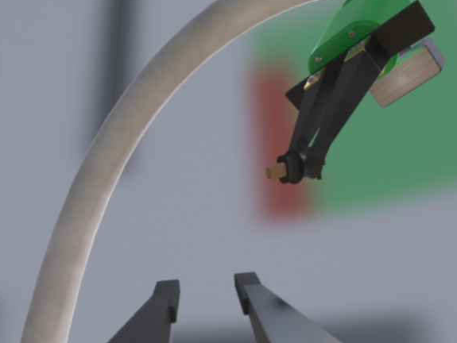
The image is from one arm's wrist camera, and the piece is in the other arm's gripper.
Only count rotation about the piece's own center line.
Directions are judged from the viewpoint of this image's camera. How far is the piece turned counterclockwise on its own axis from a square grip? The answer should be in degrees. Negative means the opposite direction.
-13
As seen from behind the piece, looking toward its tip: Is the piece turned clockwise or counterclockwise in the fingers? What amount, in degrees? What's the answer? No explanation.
Counterclockwise, 13°
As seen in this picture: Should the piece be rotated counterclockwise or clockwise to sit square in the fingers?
Counterclockwise
